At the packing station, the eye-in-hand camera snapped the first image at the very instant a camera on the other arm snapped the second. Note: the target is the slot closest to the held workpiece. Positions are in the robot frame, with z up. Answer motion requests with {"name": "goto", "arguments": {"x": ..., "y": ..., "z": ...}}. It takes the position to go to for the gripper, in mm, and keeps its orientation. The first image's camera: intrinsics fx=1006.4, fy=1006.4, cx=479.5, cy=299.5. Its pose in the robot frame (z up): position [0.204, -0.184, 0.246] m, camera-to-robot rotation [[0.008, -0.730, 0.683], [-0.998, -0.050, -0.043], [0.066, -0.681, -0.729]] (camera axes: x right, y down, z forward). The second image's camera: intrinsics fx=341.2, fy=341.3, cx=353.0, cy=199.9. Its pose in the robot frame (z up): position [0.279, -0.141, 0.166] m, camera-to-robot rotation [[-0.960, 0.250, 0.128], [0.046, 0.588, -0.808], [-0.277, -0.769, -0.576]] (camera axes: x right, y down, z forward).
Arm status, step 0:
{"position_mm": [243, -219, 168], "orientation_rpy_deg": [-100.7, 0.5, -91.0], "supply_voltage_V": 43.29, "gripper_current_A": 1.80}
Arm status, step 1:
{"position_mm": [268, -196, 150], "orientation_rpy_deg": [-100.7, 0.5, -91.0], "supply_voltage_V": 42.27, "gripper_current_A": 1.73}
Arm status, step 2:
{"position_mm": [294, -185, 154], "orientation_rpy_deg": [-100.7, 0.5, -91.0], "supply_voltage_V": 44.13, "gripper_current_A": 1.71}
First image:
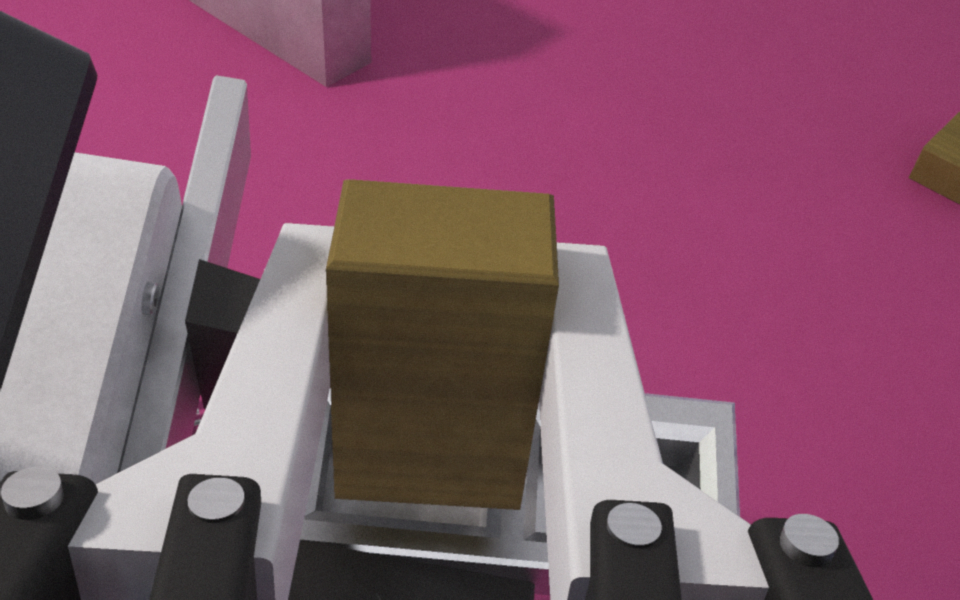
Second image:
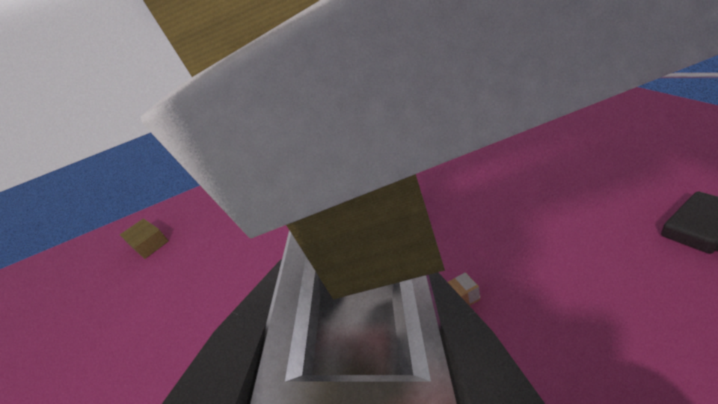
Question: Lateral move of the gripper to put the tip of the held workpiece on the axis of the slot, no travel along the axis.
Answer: {"name": "goto", "arguments": {"x": 298, "y": -182, "z": 155}}

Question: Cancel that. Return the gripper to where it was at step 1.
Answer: {"name": "goto", "arguments": {"x": 268, "y": -196, "z": 150}}

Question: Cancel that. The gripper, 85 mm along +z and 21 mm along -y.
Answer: {"name": "goto", "arguments": {"x": 294, "y": -206, "z": 239}}
